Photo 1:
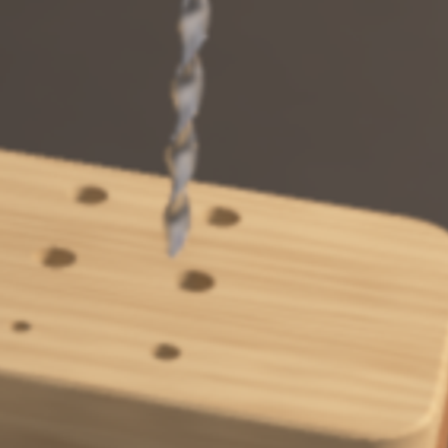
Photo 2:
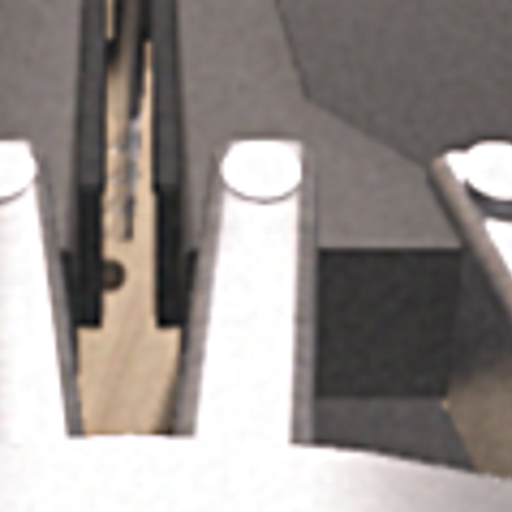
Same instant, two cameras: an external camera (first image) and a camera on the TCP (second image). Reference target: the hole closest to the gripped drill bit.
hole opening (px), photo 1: [164, 351]
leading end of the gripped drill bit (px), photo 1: [173, 251]
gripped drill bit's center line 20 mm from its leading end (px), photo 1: [186, 90]
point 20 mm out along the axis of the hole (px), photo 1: [179, 196]
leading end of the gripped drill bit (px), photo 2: [118, 234]
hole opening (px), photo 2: [109, 275]
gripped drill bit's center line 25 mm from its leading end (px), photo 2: [123, 142]
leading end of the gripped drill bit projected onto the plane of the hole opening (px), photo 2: [119, 278]
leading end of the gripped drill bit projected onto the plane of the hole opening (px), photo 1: [163, 356]

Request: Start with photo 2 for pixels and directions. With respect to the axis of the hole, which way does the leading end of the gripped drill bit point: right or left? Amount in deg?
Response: left, 1 deg

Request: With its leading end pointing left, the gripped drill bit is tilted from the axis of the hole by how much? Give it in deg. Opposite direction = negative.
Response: +1
